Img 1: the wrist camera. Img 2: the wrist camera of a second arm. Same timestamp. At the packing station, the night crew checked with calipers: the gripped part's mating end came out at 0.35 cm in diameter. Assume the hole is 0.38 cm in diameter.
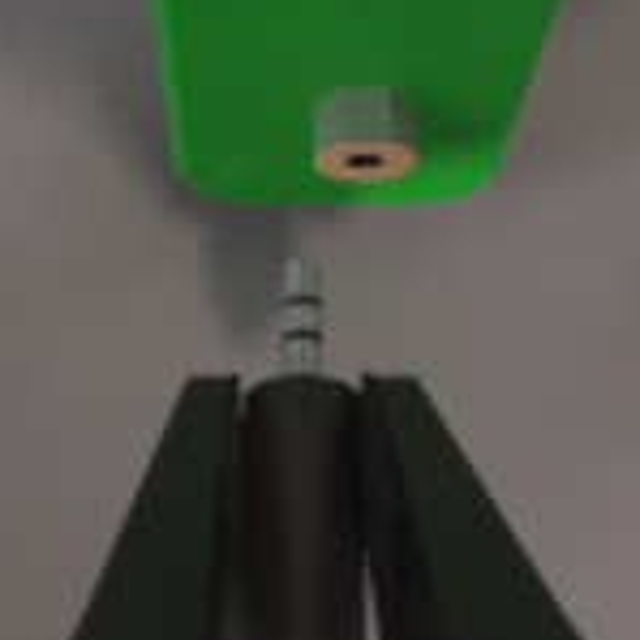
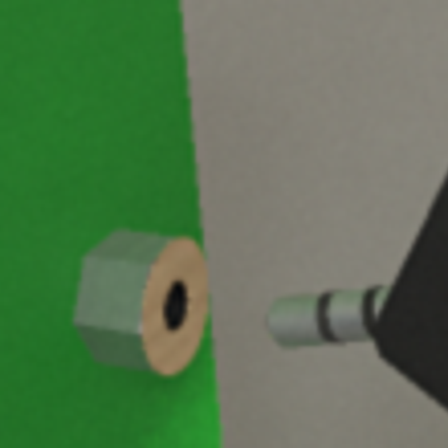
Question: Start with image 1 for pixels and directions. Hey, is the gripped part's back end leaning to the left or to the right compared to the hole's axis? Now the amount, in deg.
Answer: 0°
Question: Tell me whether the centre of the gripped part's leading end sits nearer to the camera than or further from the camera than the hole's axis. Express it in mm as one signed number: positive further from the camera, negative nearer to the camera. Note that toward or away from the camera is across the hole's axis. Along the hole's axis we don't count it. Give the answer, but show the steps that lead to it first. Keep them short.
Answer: Image 1: tip at (302, 264), hole at (364, 161)
Image 2: tip at (276, 322), hole at (175, 306)
Let g be the gap along the axis, d the offset away from image 1's camera, and s the offset to the right in image 1
s ≈ -5.9 mm
In image 1 it looks 9.2 mm out along the axis: 0.92 g + 0.38 d + 0.01 s = 9.2
In image 2 it looks 0.1 mm across the axis (down is positive): 0.86 d - 0.52 s = 0.1
Solving: g = 11.5 mm, d = -3.5 mm
Answer: -3.5
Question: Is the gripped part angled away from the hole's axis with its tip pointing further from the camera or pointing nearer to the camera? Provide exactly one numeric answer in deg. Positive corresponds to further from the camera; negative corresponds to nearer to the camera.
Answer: +14
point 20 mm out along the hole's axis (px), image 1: (369, 365)
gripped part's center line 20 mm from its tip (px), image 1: (302, 466)
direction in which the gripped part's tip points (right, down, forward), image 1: [0.01, -0.77, 0.64]
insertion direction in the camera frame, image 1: [0.00, -0.90, 0.44]
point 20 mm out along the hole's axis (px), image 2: (432, 346)
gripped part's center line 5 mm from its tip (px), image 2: (339, 316)
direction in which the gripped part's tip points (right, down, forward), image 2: [-0.80, 0.16, 0.58]
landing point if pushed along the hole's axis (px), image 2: (129, 300)
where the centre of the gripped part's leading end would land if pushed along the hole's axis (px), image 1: (301, 148)
